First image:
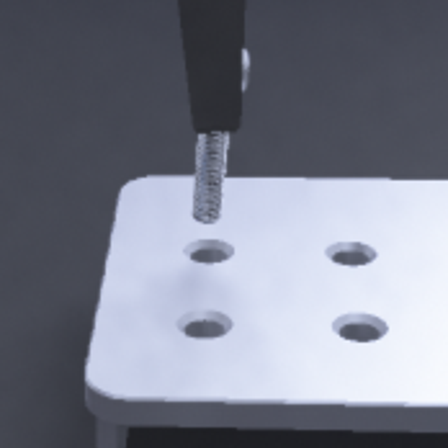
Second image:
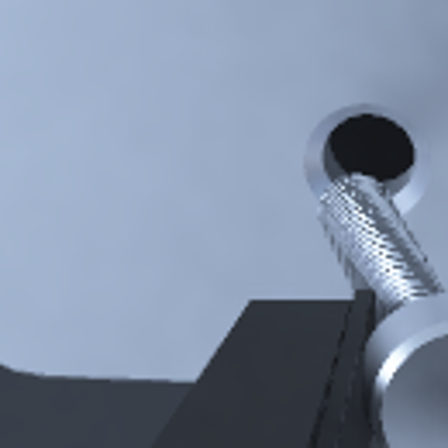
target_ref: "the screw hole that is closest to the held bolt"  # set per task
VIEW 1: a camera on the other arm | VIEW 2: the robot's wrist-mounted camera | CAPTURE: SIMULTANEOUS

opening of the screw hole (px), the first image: (209, 251)
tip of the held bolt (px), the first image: (206, 215)
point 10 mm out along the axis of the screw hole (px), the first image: (209, 198)
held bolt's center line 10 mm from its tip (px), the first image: (210, 171)
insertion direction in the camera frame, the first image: [0.00, 0.92, 0.40]
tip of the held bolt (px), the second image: (354, 208)
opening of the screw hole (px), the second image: (367, 164)
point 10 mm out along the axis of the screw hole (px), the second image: (349, 219)
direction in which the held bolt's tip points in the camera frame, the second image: [-0.27, -0.20, 0.94]
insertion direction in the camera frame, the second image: [0.01, -0.27, 0.96]
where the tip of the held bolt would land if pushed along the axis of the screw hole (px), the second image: (365, 170)
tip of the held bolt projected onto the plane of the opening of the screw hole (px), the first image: (206, 250)
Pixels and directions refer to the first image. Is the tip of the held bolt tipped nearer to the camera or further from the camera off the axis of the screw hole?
further
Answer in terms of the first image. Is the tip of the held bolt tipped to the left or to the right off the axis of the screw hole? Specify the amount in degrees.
4° left
